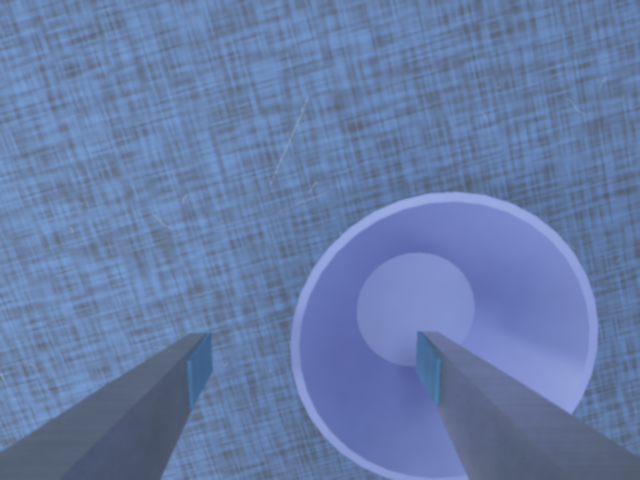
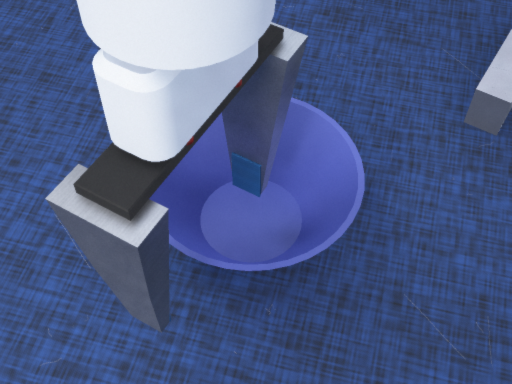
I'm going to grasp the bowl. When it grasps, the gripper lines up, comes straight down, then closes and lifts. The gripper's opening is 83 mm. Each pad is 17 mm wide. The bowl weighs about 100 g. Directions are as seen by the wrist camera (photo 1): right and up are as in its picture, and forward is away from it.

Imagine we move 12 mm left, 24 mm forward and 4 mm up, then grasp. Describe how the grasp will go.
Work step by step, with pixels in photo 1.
Open fingertips: (202, 328) and (378, 327)
Their height above the table: 21 mm
Way in: clear.
The fingers overlap it by 28 mm from their tips.
Width at the pads: 24 mm
Once gripped, the pads press on it about 20° from head-on.
Weight: about 100 g
Center of mass: (425, 323), 52 mm horizontally from the middle of where it's gripped
That's more twist than the pads can resist.
Answer: It swings in the fingers, since they grip too far from its center of mass.
